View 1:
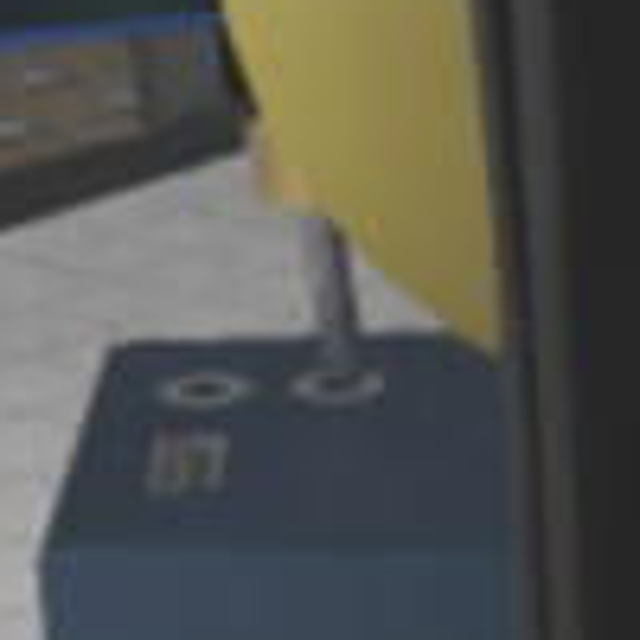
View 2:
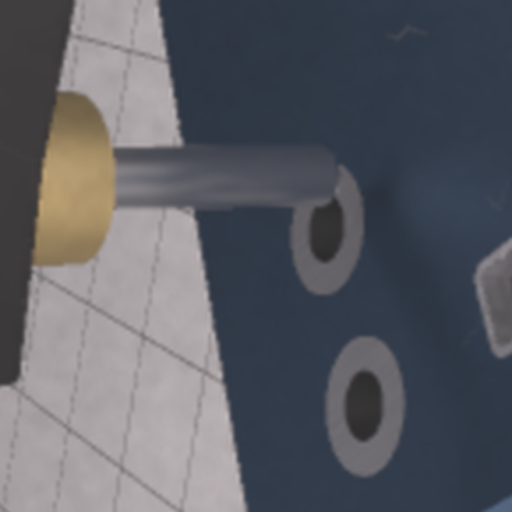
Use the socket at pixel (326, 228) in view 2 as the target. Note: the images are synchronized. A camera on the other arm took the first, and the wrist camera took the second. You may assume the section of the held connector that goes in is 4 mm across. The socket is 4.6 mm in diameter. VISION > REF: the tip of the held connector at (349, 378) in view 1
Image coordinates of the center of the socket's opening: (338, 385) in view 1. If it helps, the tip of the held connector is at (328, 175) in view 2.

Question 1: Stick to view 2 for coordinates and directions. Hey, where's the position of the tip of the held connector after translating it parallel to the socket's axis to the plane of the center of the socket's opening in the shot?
(357, 179)

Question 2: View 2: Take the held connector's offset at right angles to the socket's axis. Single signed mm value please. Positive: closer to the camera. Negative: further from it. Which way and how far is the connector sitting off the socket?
3

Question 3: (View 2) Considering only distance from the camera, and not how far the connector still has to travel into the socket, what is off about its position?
It is too close to the camera

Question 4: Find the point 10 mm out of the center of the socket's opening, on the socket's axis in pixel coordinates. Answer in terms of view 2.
(189, 214)

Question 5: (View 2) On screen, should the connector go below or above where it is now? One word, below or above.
below

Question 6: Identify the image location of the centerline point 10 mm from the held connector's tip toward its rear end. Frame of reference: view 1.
(331, 276)

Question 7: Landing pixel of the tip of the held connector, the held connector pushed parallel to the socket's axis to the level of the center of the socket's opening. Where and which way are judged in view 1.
(350, 400)

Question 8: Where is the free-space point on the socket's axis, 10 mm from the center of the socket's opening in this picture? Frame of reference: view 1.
(332, 284)

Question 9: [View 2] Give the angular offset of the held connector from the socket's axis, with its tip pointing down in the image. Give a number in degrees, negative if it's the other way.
-6
